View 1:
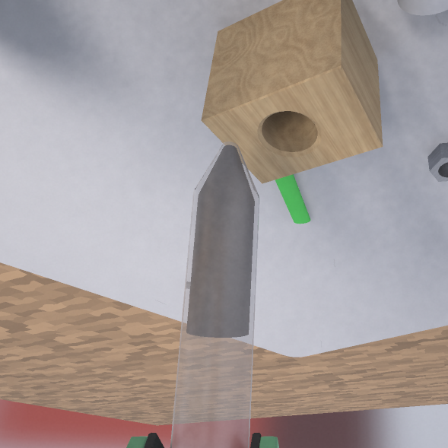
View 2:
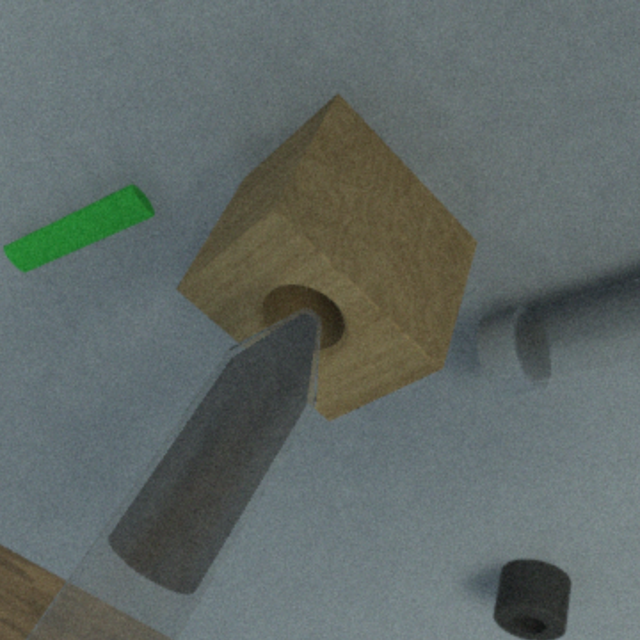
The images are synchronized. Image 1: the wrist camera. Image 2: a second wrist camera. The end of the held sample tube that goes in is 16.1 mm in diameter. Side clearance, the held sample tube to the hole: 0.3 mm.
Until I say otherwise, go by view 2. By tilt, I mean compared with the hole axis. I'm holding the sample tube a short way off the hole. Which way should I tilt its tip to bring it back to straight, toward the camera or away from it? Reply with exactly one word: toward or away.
away
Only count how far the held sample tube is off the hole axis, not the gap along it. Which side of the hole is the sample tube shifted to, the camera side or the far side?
The camera side, 18.4 mm.
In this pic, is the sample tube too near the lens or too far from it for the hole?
Too near
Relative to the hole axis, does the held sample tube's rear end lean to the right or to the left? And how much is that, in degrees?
left, 7°
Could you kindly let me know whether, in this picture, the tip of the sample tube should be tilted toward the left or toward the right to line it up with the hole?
The tip should be tilted toward the left.
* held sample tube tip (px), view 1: (230, 146)
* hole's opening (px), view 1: (289, 135)
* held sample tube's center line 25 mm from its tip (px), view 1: (224, 236)
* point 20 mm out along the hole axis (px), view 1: (286, 189)
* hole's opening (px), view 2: (300, 322)
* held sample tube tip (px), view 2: (310, 317)
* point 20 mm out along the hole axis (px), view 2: (267, 397)
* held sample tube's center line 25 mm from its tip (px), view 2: (236, 433)
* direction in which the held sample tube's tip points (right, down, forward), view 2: [0.47, -0.74, 0.48]
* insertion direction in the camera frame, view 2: [0.34, -0.73, 0.59]
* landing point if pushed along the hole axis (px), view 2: (336, 258)
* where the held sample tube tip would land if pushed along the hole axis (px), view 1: (236, 101)
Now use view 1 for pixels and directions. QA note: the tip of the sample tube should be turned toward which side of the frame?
Right
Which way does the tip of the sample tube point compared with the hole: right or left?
Left
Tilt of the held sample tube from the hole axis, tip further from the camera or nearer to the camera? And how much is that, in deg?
nearer, 10°
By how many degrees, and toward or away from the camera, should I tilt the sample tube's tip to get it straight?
10 degrees, away from the camera.
